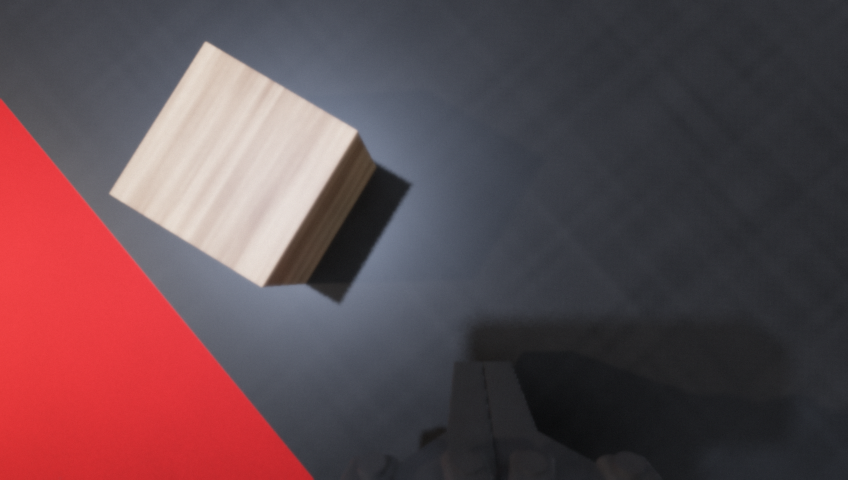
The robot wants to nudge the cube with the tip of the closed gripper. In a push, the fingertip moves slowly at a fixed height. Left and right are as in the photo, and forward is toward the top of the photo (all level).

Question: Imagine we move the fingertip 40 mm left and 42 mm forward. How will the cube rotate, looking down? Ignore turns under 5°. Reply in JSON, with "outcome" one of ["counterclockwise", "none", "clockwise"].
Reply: {"outcome": "none"}

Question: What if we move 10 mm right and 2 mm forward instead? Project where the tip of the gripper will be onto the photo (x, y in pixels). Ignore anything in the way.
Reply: (526, 393)

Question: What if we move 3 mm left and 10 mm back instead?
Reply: (466, 449)
